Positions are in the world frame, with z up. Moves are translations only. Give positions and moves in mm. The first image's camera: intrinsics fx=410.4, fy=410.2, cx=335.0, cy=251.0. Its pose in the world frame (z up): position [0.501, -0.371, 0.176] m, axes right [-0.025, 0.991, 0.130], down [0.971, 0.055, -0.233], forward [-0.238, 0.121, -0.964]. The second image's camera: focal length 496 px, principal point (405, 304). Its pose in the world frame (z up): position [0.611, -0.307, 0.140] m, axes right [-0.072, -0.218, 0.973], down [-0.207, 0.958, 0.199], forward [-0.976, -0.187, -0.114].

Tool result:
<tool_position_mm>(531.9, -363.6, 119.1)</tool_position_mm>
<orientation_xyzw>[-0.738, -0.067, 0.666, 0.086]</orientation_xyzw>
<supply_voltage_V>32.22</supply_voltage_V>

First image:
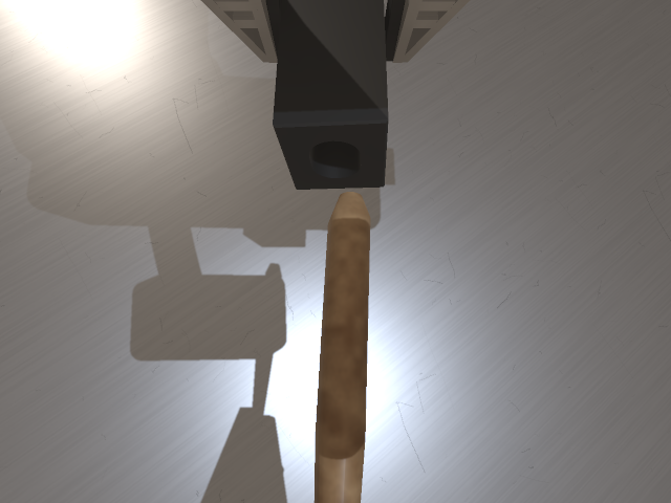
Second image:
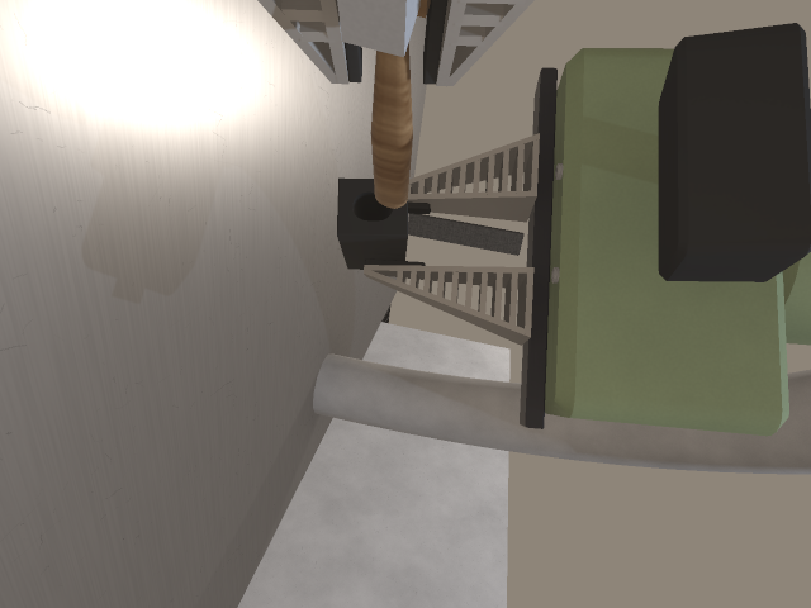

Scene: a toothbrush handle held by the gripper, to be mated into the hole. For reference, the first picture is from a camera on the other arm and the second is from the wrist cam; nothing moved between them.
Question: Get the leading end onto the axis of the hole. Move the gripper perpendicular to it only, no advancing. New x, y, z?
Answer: (532.6, -365.2, 112.9)
